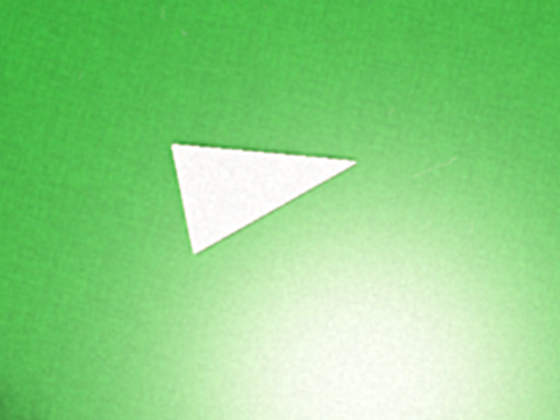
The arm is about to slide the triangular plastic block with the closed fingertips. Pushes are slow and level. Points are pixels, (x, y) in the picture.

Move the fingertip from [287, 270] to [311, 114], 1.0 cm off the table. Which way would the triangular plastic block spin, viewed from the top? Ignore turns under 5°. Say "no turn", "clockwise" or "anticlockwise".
anticlockwise
